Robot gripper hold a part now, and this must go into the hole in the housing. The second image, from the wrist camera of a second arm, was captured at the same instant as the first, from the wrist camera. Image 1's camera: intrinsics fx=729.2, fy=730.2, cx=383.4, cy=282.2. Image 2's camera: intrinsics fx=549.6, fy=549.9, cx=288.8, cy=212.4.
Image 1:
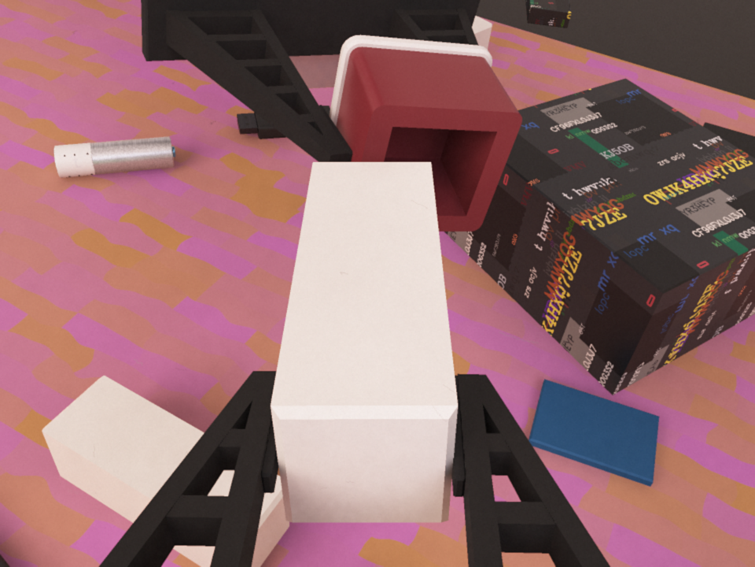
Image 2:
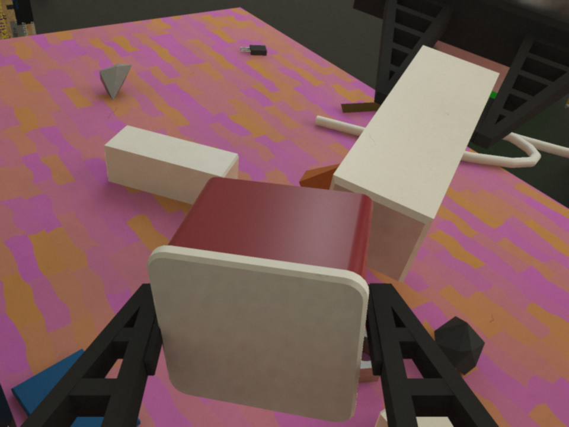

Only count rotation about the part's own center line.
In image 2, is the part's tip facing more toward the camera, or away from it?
Toward

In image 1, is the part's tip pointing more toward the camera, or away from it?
Away
